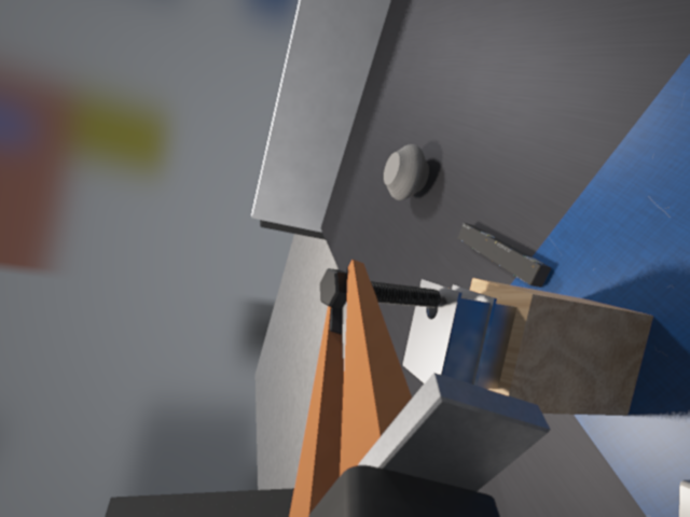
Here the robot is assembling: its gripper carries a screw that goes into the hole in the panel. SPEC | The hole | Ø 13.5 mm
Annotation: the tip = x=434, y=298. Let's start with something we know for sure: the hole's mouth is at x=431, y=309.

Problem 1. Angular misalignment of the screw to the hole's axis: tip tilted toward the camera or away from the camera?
away
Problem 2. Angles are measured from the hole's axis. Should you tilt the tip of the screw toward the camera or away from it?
toward
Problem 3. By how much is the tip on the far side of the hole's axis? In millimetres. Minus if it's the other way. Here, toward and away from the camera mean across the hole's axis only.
-5
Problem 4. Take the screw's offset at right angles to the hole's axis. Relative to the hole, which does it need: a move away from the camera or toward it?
away
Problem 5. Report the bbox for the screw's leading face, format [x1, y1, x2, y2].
[428, 289, 441, 307]
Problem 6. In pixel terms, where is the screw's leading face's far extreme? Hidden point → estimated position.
x=428, y=297
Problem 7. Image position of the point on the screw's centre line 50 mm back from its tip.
x=368, y=291
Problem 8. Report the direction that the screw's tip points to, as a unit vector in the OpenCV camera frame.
[0.86, 0.13, 0.50]
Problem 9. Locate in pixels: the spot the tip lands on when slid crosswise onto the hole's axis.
x=428, y=308
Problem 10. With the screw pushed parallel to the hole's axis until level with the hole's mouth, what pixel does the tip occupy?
x=438, y=298
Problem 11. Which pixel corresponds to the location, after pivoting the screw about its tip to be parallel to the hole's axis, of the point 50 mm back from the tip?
x=361, y=286
